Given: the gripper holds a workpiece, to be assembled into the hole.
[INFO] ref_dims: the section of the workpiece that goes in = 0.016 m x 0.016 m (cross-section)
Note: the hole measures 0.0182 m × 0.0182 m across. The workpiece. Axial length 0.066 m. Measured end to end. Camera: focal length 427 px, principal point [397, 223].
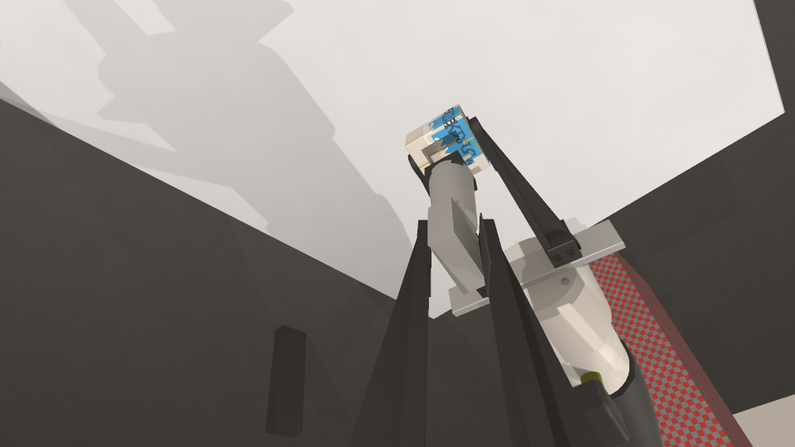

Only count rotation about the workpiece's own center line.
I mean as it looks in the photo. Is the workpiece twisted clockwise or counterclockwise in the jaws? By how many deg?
30° counterclockwise
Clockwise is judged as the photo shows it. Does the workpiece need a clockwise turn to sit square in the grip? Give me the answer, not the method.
Yes
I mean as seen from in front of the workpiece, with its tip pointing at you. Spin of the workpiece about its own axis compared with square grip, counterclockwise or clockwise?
Clockwise
